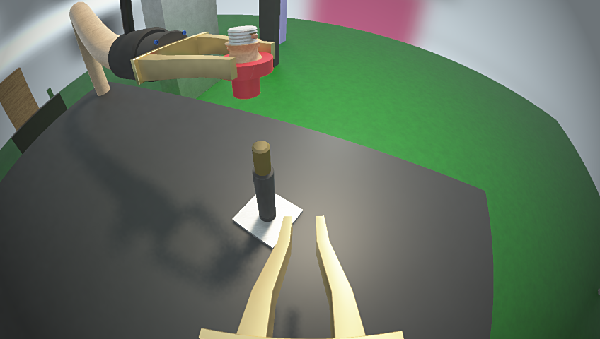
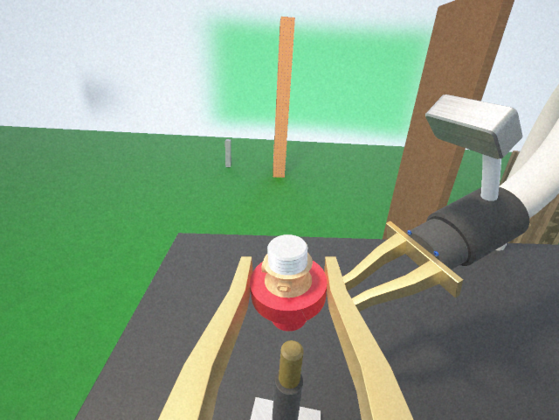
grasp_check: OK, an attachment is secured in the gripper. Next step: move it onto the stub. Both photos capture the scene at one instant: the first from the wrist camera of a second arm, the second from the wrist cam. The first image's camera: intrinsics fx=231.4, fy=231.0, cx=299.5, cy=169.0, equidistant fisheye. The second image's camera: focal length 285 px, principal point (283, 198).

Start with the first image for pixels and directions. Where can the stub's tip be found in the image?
(260, 145)

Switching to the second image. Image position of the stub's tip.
(292, 348)

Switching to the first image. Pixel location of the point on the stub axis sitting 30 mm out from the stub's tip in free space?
(258, 118)

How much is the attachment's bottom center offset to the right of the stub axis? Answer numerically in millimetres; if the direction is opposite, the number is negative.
-8

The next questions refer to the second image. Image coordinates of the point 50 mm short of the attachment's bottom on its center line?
(287, 250)

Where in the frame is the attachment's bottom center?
(289, 315)

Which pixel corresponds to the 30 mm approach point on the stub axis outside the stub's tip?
(295, 318)

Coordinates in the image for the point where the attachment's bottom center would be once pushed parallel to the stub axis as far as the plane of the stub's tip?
(284, 366)

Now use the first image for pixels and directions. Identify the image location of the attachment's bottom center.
(246, 93)

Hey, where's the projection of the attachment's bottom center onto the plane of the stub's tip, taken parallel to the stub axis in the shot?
(251, 136)

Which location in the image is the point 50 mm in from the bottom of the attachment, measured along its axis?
(242, 32)

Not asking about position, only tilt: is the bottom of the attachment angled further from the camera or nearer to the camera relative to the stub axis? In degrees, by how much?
Nearer, 6 degrees

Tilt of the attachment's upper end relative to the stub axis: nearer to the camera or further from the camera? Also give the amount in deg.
Further, 6 degrees

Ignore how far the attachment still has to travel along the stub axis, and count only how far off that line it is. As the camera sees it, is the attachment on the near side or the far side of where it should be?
the far side

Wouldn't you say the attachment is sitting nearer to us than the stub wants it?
No

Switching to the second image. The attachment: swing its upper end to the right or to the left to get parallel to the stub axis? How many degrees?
Right, 4 degrees

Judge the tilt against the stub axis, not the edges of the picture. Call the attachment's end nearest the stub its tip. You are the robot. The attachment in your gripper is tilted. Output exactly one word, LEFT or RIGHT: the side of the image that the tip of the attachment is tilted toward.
RIGHT
